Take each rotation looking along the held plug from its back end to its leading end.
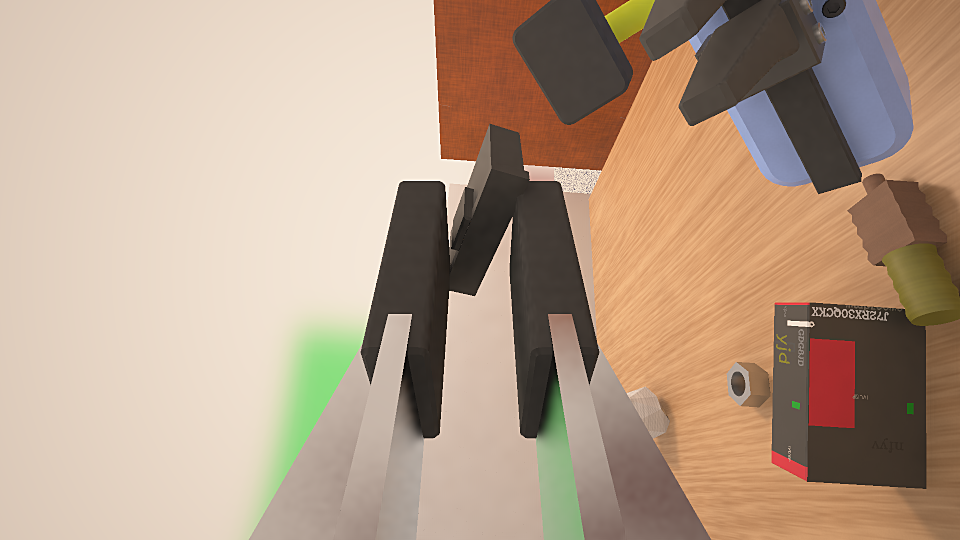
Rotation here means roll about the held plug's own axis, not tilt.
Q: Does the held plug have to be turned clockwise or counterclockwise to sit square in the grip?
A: counterclockwise
